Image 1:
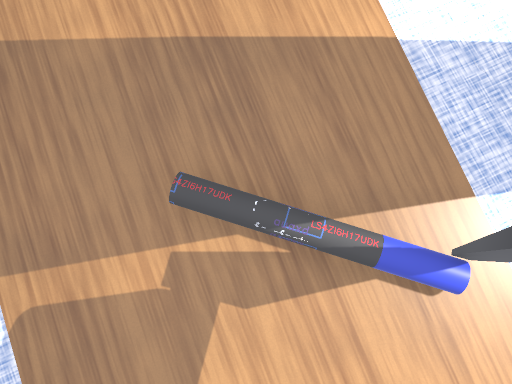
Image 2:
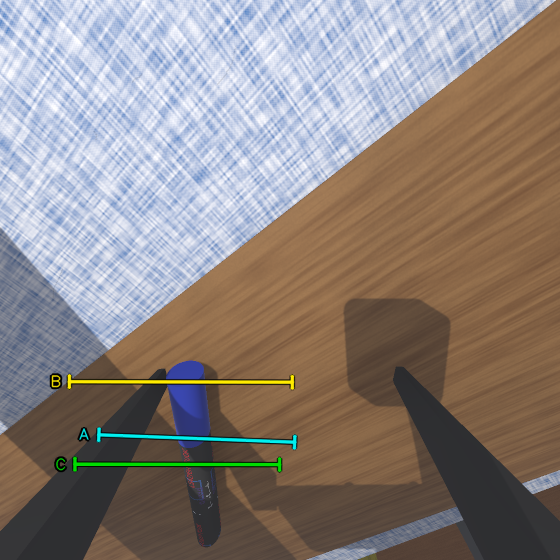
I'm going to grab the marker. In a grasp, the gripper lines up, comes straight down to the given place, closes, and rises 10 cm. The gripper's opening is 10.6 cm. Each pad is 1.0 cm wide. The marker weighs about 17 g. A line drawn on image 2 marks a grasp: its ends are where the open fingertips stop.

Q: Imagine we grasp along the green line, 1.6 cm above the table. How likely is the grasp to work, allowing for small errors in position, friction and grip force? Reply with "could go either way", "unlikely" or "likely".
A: unlikely

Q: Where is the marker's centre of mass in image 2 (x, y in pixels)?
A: (199, 466)
